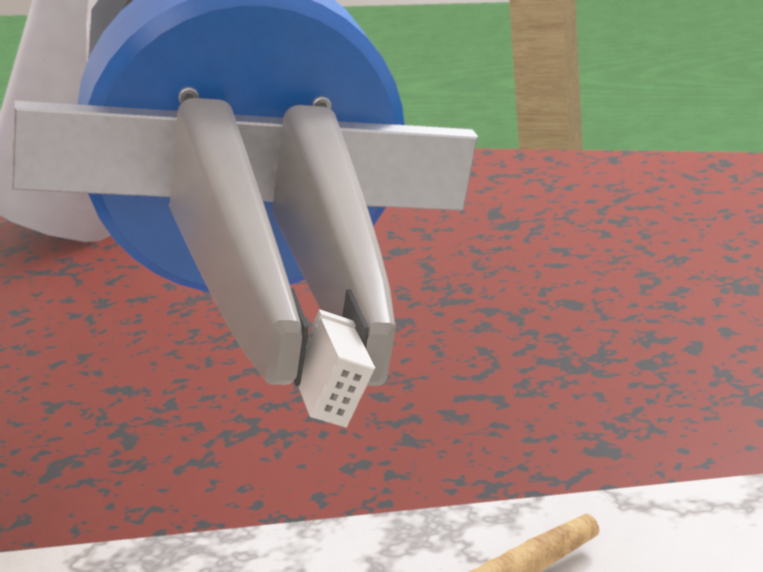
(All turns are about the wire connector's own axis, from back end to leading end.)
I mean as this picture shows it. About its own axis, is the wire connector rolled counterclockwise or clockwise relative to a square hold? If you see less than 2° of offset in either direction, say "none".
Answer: clockwise

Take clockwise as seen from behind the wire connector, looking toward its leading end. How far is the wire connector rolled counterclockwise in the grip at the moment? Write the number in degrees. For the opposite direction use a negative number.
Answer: 17

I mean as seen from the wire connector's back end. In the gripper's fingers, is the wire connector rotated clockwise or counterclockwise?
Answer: counterclockwise

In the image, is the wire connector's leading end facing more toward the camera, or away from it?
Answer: toward
